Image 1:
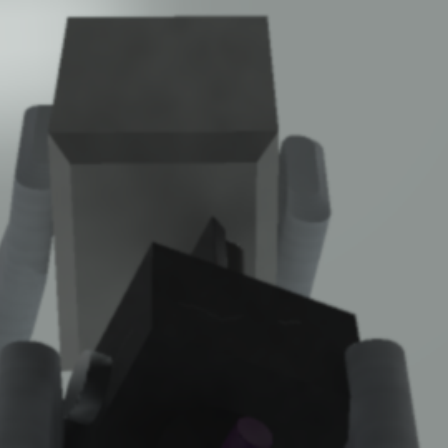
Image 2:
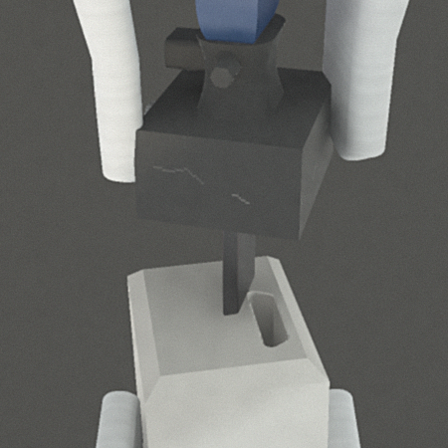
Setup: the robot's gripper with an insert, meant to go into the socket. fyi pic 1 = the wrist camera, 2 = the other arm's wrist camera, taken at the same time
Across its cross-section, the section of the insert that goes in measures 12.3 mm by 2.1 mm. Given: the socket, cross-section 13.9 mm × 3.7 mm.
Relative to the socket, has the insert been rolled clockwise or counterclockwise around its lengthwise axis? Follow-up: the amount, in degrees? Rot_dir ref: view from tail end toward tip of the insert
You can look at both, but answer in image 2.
Clockwise, 25 deg
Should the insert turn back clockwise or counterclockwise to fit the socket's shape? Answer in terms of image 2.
counterclockwise
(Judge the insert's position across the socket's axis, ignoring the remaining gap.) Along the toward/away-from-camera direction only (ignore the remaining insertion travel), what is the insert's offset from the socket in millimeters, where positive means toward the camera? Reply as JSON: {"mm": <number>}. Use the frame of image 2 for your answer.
{"mm": -4}
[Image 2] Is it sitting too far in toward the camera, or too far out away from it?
Too far out away from it
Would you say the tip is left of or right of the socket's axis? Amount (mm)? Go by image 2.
Left, 4 mm
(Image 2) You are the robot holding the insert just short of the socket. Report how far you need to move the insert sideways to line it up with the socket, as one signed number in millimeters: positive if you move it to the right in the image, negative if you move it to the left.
+4 mm
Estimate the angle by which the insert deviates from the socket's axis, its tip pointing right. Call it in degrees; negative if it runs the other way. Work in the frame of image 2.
-1
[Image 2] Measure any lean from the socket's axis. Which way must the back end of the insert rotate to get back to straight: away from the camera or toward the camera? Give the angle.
Away from the camera, 2°
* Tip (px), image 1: (197, 259)
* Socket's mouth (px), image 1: (226, 291)
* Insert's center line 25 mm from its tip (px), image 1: (203, 418)
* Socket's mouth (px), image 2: (268, 316)
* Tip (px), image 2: (240, 293)
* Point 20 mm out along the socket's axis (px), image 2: (267, 193)
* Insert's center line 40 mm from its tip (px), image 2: (241, 36)
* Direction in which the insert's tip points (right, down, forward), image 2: [0.01, 0.88, 0.47]
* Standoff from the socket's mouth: 1 mm
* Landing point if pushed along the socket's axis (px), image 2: (240, 300)
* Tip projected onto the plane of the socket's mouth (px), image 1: (197, 253)
